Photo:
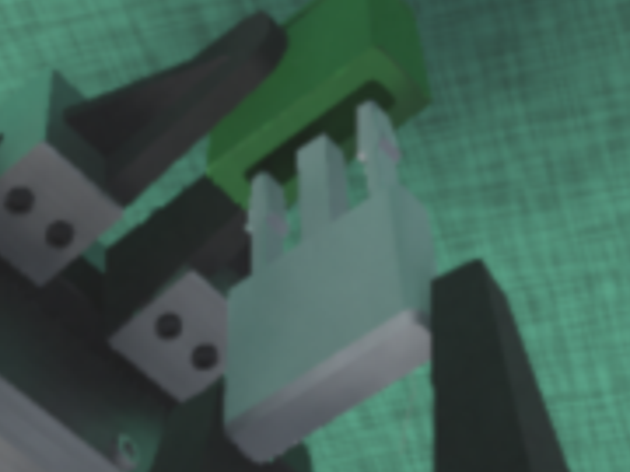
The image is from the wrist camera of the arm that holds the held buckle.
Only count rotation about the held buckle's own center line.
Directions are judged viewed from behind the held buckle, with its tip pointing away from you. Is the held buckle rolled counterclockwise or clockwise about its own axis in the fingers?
Counterclockwise
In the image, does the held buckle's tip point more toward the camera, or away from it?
Away
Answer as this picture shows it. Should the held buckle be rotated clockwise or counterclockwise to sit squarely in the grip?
Clockwise
